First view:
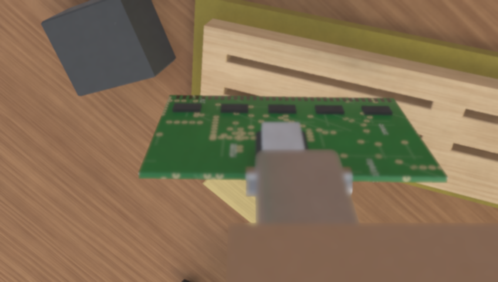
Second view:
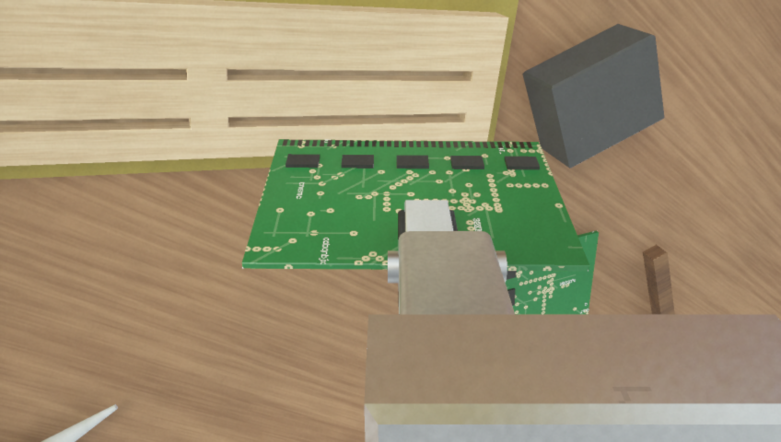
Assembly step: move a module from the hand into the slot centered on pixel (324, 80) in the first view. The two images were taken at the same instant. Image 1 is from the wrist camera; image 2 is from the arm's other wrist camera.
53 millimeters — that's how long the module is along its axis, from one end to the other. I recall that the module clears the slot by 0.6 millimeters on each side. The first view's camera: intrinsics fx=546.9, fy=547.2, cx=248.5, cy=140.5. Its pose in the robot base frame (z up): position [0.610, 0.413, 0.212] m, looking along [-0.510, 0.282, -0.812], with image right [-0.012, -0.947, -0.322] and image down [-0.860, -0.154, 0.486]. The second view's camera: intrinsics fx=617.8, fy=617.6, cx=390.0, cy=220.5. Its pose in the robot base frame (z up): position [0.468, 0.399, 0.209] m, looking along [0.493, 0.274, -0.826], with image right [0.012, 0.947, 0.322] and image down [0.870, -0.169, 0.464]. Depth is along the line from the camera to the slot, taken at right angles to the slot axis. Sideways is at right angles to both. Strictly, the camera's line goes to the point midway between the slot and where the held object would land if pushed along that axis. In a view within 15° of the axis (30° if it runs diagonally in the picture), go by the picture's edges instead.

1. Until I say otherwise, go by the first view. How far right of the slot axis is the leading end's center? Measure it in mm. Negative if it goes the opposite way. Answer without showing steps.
-9.3
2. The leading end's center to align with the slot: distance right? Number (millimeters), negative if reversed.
9.3
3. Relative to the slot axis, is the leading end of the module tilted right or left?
Left
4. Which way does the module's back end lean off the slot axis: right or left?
Right
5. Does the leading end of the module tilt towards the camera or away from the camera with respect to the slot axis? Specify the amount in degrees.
Away, 14°
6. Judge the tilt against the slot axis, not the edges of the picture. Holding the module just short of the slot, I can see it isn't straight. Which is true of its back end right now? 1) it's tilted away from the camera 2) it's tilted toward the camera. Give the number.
2
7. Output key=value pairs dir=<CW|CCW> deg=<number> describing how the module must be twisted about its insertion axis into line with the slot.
dir=CW deg=6
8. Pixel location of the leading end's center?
[281, 98]
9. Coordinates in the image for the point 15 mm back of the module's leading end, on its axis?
[284, 116]
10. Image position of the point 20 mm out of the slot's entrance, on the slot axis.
[311, 106]
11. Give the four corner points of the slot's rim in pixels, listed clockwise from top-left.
[227, 54], [432, 101], [430, 109], [226, 62]
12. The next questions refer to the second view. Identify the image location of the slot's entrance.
[354, 120]
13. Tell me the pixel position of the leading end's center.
[408, 142]
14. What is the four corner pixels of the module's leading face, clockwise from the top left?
[284, 138], [533, 141], [532, 146], [284, 144]
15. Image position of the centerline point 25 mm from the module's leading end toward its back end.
[411, 192]
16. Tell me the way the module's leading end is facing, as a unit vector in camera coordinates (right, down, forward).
[0.00, -0.58, 0.81]
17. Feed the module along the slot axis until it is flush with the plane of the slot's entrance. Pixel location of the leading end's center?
[386, 119]
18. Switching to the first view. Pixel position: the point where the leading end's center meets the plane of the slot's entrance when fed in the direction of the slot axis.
[296, 74]
